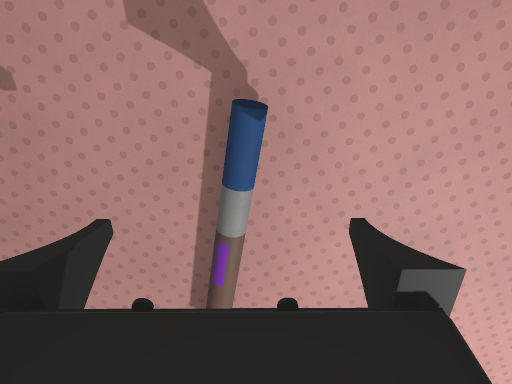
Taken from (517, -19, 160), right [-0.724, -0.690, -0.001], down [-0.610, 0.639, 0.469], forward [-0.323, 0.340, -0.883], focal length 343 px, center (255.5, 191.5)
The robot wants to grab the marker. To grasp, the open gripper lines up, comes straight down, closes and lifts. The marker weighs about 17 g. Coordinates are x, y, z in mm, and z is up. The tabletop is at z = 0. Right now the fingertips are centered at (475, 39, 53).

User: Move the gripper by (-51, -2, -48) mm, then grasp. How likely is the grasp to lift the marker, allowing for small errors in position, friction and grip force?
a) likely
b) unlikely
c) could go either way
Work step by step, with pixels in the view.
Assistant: Open fingertips: (226, 229) and (390, 228)
Their height above the table: 5 mm
Way in: a finger hits the marker at (225, 245).
Answer: b
